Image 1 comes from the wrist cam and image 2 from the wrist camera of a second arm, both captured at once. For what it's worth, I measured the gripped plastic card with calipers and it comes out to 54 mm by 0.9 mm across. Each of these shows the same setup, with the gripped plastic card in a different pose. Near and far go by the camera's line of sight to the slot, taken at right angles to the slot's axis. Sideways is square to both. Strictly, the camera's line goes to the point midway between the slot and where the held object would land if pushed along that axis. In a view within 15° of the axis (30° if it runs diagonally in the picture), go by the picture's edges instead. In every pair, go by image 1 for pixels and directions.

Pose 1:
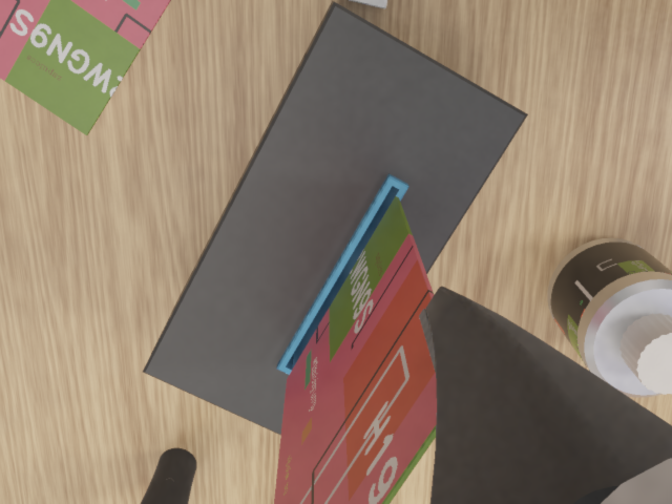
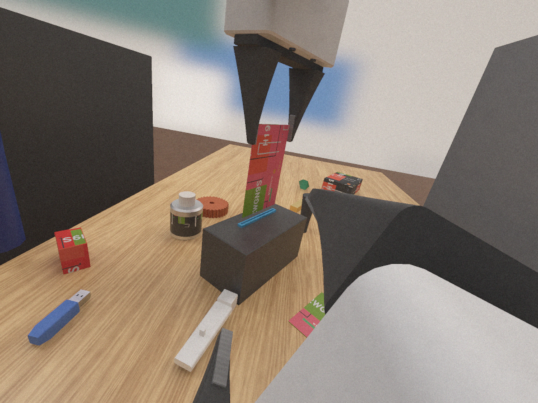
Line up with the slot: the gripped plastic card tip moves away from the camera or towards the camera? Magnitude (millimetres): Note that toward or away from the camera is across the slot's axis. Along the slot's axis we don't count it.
0.0 mm
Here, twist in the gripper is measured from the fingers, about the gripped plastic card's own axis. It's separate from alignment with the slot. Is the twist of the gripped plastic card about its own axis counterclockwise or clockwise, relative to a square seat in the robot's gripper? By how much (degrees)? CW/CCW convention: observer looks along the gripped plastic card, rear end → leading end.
0 degrees
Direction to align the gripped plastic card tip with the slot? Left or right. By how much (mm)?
0.0 mm
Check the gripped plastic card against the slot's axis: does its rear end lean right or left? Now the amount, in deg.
0 degrees

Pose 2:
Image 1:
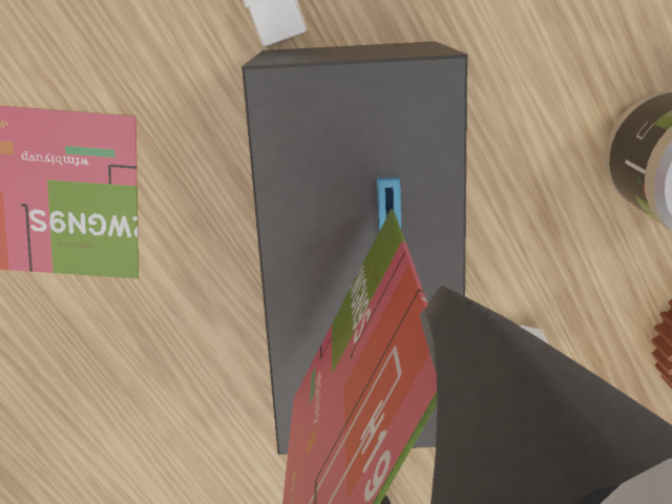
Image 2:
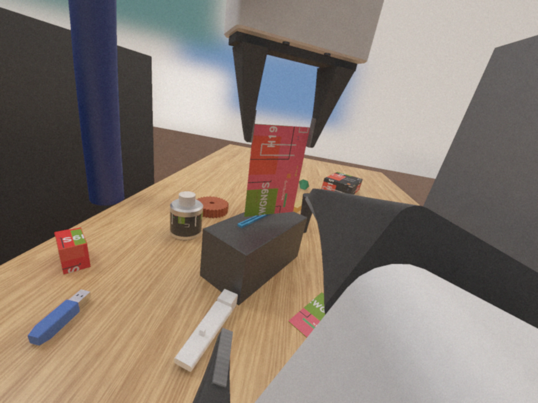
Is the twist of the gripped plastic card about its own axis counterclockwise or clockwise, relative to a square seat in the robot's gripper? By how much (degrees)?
Counterclockwise, 3 degrees
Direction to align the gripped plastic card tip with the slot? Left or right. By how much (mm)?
Right, 12.7 mm

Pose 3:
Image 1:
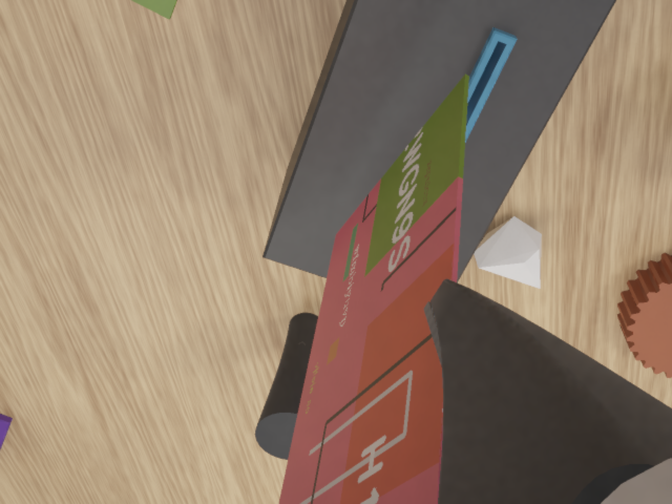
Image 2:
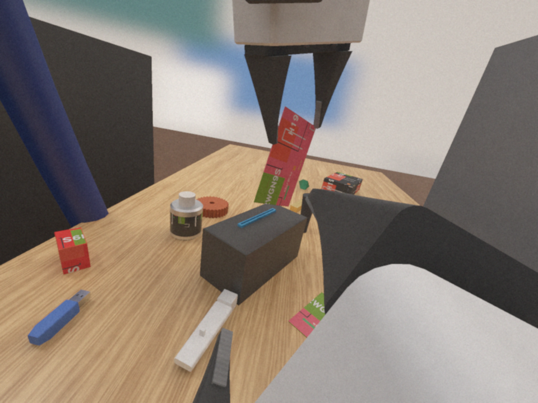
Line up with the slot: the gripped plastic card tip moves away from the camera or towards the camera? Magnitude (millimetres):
Away, 6.9 mm
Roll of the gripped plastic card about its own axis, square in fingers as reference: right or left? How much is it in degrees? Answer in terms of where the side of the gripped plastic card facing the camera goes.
Left, 2 degrees
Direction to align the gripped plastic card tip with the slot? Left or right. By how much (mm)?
Right, 12.4 mm
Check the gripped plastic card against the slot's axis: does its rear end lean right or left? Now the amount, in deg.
Left, 7 degrees

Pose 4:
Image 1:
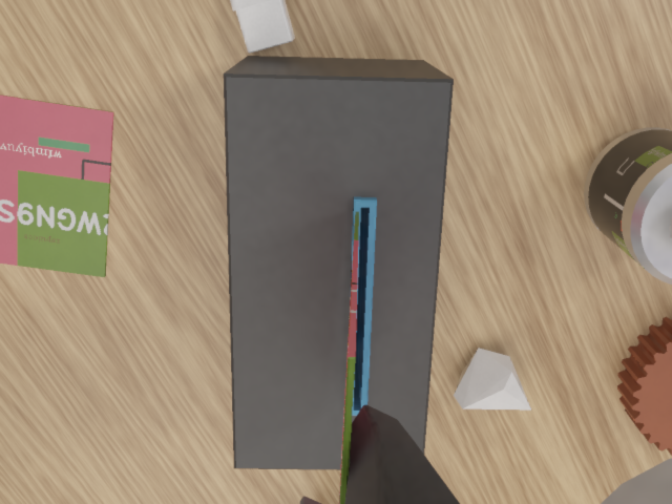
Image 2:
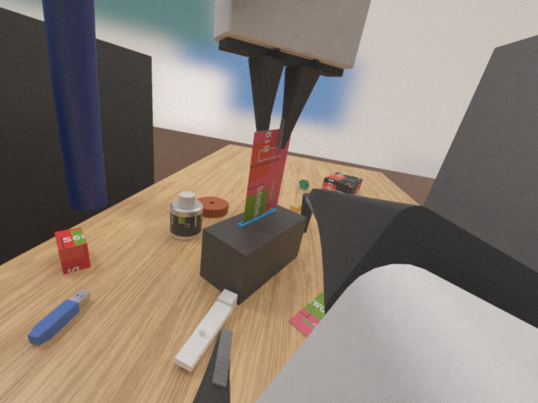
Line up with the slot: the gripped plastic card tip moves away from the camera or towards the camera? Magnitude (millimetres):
Away, 0.3 mm
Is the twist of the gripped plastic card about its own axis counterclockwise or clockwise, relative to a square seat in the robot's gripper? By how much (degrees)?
Counterclockwise, 26 degrees
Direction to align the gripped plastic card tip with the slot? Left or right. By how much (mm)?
Right, 2.6 mm
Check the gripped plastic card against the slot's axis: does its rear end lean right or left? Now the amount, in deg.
Left, 2 degrees

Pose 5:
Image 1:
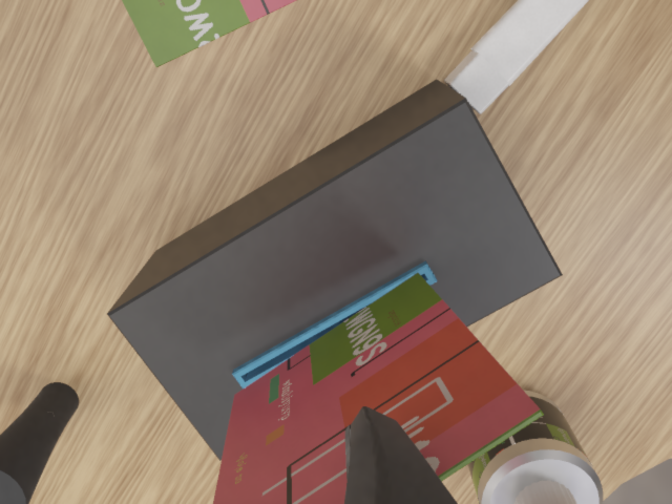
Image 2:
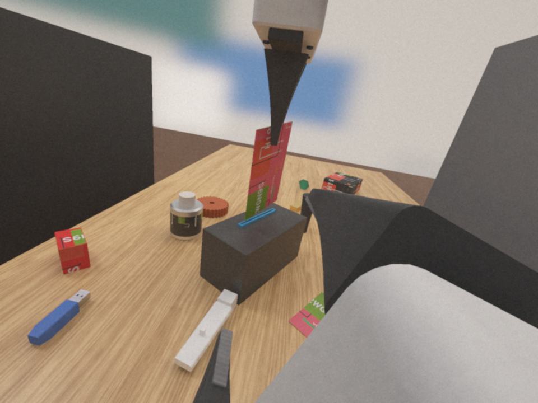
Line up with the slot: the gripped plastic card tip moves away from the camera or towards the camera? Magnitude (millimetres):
Away, 2.2 mm
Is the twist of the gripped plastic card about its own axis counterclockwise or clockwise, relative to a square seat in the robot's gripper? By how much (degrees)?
Clockwise, 28 degrees
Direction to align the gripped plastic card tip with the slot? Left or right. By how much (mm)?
Right, 1.4 mm
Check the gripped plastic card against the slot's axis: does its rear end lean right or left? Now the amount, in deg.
Right, 4 degrees

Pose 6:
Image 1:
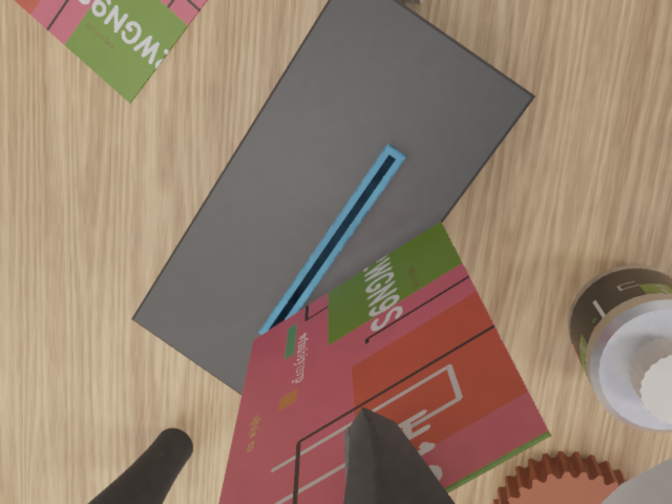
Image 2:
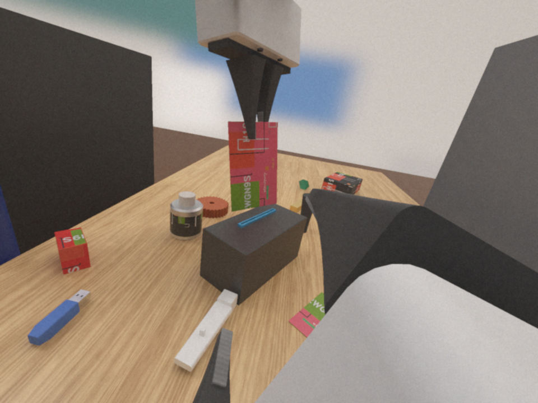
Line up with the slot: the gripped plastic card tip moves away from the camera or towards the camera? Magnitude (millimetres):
Towards, 3.4 mm
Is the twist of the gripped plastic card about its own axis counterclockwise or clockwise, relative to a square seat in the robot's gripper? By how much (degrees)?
Clockwise, 27 degrees
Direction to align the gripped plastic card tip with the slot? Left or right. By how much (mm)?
Left, 7.8 mm
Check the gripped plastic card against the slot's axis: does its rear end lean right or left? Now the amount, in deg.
Right, 11 degrees
